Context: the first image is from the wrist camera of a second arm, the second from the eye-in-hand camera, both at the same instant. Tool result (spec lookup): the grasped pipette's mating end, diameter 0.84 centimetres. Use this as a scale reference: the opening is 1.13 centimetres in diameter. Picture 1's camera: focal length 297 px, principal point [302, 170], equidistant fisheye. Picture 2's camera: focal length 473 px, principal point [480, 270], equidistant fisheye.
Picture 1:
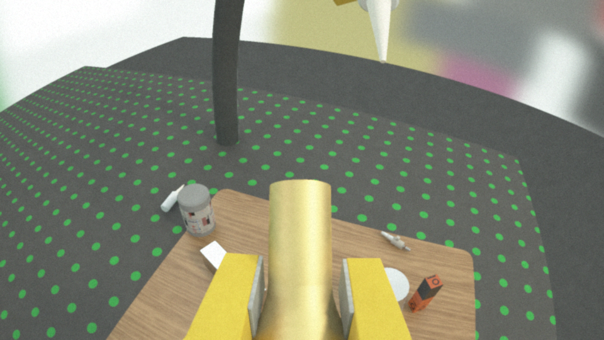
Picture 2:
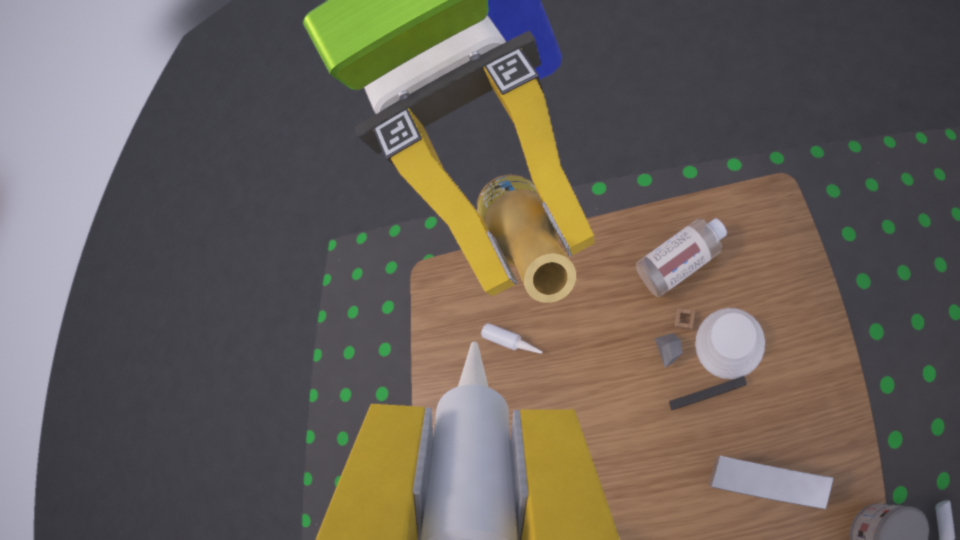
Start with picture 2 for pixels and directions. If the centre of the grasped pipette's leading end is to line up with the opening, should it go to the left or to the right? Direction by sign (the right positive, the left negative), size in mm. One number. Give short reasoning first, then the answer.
Tip at [474, 344], opening at [550, 278]
Gap along the axis ≈ 34.4 mm
Pushed straight in, it lands at [465, 285]
Its miss has a component of 82.6 px to the left
Scale that way ≈ 3.22 px/mm
Offset = 82.6 / 3.22 = 25.7 mm
Final answer: 25.7
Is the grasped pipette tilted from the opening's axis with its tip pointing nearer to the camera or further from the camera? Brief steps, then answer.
Tip at [474, 344]
50 mm back along its center line: [470, 507]
If it were straight, that would be at [500, 507]
The difference has a component of 7.8 px nearer to the camera
At about 3.97 px/mm, that's 7.8 / 3.97 = 2.0 mm
Its rear end leans asin(2.0 / 50) = 2° that way, so its tip points further from the camera
Final answer: Further
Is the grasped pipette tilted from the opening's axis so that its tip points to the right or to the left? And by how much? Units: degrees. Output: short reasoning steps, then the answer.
Tip at [474, 344]
50 mm back along its center line: [470, 507]
If it were straight, that would be at [500, 507]
The difference has a component of 27.2 px to the left
At about 6.23 px/mm, that's 27.2 / 6.23 = 4.4 mm
Its rear end leans asin(4.4 / 50) = 5° that way, so its tip points to the right
Final answer: Right, 5°
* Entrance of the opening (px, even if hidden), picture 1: [300, 187]
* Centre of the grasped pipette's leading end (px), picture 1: [382, 61]
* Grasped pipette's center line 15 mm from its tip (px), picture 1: [380, 23]
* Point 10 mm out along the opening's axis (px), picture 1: [300, 153]
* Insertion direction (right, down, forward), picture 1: [0.00, 0.96, -0.28]
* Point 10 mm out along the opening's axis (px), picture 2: [558, 292]
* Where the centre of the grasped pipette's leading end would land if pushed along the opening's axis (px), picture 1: [397, 176]
